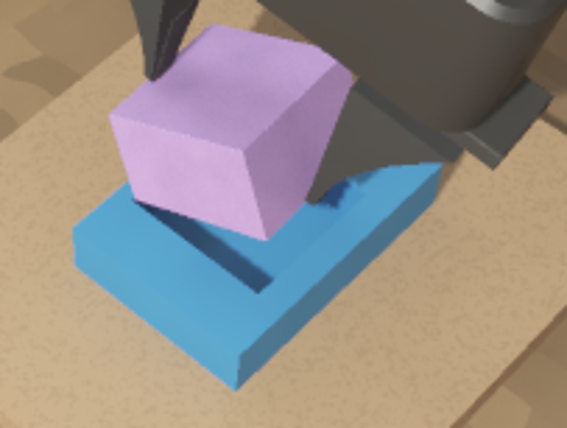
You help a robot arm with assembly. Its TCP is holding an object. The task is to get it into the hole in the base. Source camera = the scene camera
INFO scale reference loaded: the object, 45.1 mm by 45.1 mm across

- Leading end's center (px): (249, 170)
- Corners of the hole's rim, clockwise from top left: (130, 199), (239, 107), (366, 194), (258, 294)
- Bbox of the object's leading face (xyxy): [135, 107, 366, 241]
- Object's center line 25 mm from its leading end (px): (229, 95)
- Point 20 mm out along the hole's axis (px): (252, 152)
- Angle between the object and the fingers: 34°
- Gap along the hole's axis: 20.6 mm
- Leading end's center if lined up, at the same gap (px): (252, 150)
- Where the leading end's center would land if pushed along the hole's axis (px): (245, 217)

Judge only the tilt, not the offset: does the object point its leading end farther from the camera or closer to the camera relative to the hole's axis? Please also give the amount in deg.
Closer, 14°

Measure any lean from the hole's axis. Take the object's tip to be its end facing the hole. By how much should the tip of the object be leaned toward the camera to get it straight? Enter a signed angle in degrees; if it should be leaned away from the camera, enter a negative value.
-14°

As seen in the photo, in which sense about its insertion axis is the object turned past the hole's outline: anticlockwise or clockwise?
anticlockwise

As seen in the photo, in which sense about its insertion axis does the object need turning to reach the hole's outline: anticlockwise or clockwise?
clockwise

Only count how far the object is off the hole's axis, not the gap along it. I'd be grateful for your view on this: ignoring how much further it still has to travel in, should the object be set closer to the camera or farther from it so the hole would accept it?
farther

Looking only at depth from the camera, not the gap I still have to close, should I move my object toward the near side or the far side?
Toward the far side.

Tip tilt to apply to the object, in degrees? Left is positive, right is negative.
+17°

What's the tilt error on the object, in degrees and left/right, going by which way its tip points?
17° right
